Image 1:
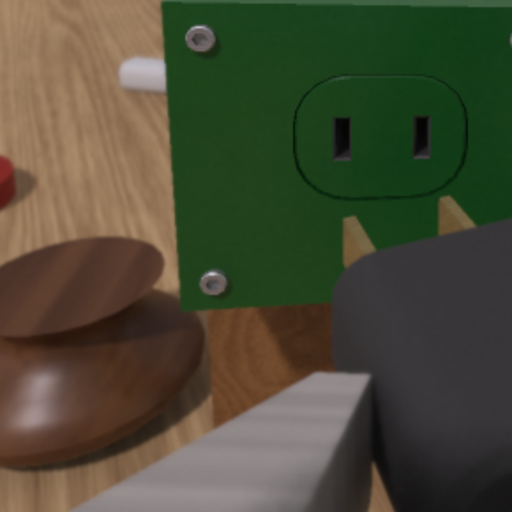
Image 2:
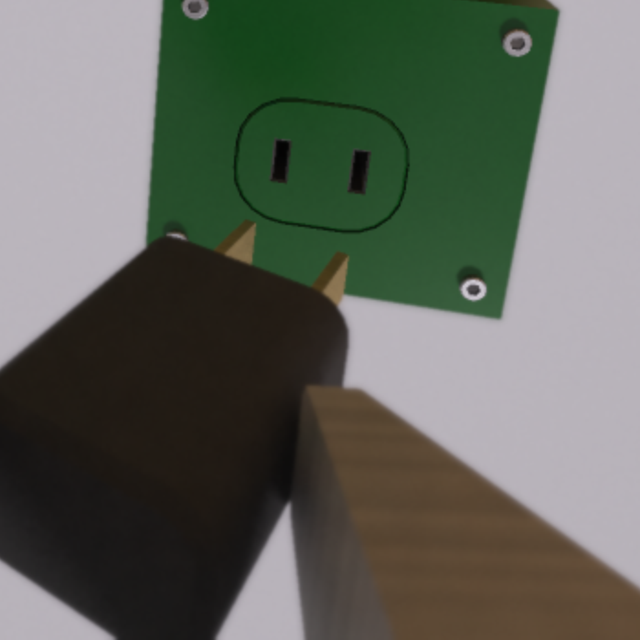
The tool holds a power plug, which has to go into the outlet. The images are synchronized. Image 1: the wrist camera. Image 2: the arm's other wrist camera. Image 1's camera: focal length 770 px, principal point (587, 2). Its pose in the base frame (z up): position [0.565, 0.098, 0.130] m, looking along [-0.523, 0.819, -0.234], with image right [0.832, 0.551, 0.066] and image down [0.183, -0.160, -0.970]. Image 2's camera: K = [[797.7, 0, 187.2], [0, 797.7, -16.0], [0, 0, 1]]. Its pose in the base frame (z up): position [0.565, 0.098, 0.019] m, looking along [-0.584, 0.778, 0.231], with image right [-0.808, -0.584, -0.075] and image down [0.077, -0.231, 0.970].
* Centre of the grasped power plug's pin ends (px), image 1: (397, 226)
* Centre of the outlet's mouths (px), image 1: (382, 138)
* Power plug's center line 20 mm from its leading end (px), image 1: (456, 312)
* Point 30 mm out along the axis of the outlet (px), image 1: (369, 234)
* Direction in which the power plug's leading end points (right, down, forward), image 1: [-0.53, -0.24, 0.82]
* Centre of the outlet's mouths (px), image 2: (319, 166)
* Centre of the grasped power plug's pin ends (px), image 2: (294, 257)
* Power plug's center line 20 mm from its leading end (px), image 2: (224, 341)
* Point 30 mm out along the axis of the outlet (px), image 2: (320, 269)
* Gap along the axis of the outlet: 28.2 mm
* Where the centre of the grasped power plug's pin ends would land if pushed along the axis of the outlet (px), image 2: (299, 162)
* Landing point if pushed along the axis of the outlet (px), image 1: (403, 138)

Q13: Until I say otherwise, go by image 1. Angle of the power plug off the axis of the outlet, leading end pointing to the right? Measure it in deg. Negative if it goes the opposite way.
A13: -20

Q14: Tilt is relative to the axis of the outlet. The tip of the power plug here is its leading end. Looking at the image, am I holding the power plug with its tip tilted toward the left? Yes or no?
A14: Yes
